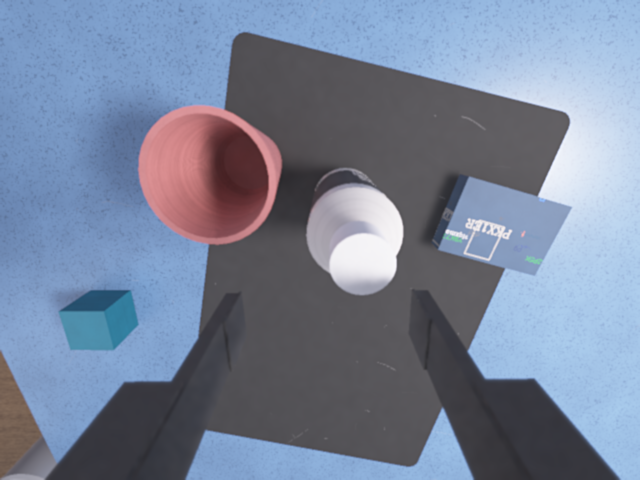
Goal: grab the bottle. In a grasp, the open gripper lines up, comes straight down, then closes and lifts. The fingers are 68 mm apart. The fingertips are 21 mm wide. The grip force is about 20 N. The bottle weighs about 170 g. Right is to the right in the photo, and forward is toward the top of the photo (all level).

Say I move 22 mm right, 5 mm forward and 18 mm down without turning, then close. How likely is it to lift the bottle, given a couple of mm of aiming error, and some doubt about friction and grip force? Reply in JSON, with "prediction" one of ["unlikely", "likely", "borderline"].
{"prediction": "borderline"}

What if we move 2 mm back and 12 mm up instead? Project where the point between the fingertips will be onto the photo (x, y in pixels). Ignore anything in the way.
(326, 335)

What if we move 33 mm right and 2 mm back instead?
(406, 318)

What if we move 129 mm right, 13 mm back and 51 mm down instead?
(552, 286)

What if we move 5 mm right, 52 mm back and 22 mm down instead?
(335, 375)
